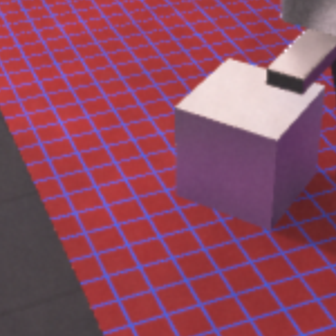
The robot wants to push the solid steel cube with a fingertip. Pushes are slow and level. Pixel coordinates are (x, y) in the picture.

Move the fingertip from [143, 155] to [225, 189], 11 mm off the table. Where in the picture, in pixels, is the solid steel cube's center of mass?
[248, 141]

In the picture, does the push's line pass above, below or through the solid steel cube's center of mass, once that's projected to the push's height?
Below it

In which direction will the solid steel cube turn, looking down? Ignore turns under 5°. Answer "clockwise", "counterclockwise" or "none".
counterclockwise
